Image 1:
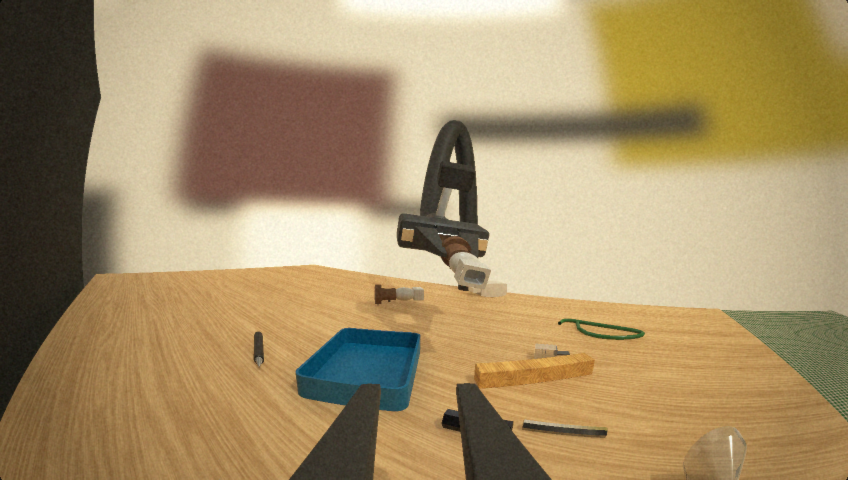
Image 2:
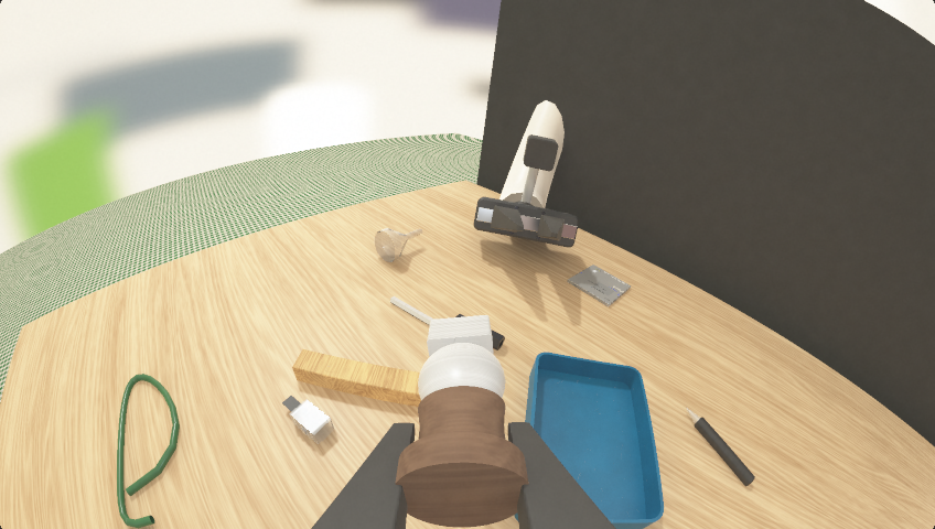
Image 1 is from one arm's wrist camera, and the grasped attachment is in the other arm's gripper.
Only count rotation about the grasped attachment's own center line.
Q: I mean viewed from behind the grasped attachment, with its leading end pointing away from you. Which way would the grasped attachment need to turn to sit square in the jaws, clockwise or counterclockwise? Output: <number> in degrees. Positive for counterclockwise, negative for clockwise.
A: -5

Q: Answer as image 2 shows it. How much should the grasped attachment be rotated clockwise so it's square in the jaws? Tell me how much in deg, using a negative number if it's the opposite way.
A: +5

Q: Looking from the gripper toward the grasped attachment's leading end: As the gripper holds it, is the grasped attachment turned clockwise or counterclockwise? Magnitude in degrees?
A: Counterclockwise, 5°
